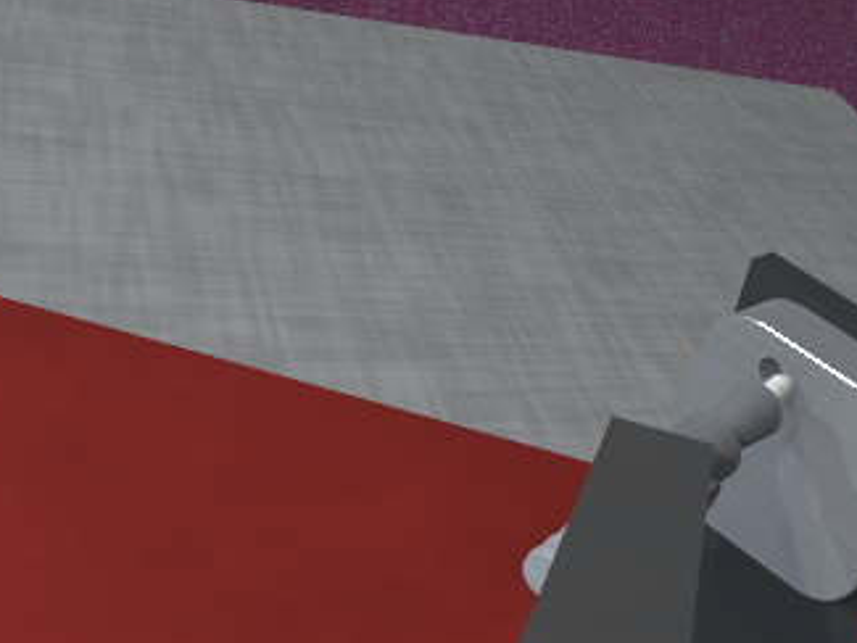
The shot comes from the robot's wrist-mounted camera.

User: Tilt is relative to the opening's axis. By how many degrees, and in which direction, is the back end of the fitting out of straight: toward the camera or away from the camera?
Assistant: 2.6°, toward the camera
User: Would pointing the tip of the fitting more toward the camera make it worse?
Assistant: No
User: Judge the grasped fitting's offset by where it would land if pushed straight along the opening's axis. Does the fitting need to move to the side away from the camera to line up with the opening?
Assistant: Yes
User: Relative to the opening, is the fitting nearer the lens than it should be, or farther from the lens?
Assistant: Nearer
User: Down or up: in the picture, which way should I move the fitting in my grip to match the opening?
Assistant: up
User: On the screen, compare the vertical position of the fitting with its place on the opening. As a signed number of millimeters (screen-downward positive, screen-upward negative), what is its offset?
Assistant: +4 mm
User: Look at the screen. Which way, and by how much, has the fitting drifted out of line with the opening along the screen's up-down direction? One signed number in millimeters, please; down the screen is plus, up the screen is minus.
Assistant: +4 mm
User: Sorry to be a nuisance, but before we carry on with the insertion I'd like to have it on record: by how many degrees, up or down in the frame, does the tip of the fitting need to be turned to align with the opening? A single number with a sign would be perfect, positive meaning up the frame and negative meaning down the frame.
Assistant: -7.1°
